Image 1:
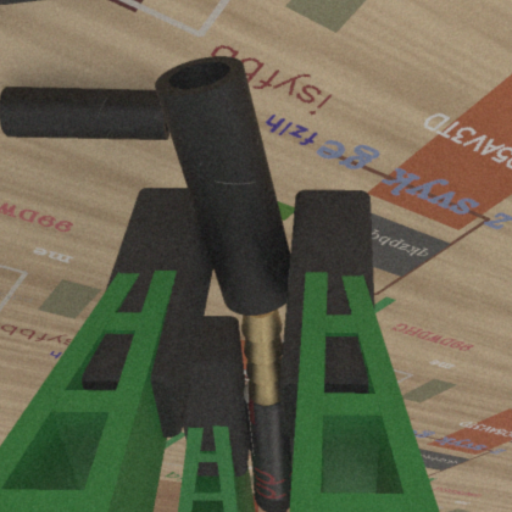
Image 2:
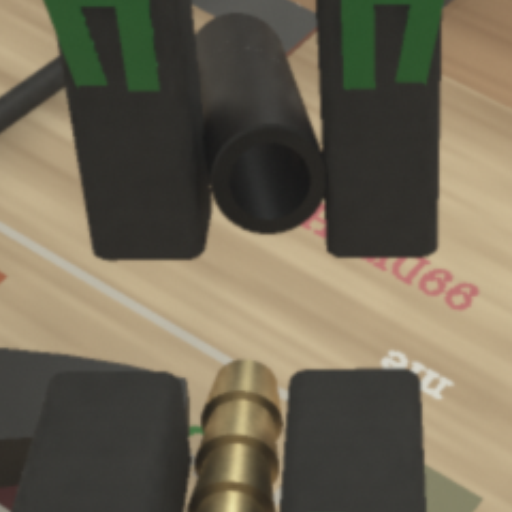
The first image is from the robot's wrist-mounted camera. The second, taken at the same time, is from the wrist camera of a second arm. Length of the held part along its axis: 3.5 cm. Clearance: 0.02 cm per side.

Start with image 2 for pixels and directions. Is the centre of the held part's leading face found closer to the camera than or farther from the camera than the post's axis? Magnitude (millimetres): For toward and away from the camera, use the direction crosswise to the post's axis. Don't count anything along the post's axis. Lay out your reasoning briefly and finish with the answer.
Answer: Image 2: leading end at [270, 181], post at [246, 384]
Image 1: leading end at [261, 291], post at [260, 305]
Let g be the gap along the axis, d the offset away from image 2's camera, and s the offset to the right in image 2
s ≈ 0.1 mm
In image 2 it looks 19.4 mm out along the axis: 0.62 g - 0.79 d = 19.4
In image 1 it looks 2.1 mm out along the axis: 0.69 g + 0.73 d + 0.01 s = 2.1
Solving: g = 15.9 mm, d = -12.1 mm
Answer: closer, 12.1 mm

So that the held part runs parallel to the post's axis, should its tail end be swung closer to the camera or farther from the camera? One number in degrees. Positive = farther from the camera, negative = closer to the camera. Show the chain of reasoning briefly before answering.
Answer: Leading end at [270, 181]
30 mm back along its center line: [241, 76]
If it were straight, that would be at [285, 46]
The difference has a component of 33.5 px farther from the camera
At about 8.32 px/mm, that's 33.5 / 8.32 = 4.0 mm
Its tail end leans asin(4.0 / 30) = 8° that way, so its leading end points closer to the camera
Answer: -8
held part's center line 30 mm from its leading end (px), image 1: [210, 112]
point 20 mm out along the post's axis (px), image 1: [252, 218]
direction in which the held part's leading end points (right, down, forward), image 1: [0.16, 0.82, 0.55]
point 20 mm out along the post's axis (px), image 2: [259, 265]
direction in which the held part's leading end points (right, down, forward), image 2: [0.19, 0.55, -0.81]
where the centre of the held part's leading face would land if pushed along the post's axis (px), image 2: [259, 274]
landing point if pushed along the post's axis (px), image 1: [266, 360]

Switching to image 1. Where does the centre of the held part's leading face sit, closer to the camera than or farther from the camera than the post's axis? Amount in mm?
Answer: closer, 12.2 mm

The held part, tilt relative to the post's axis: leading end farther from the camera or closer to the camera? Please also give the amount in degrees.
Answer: closer, 8°

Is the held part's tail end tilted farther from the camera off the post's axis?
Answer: yes
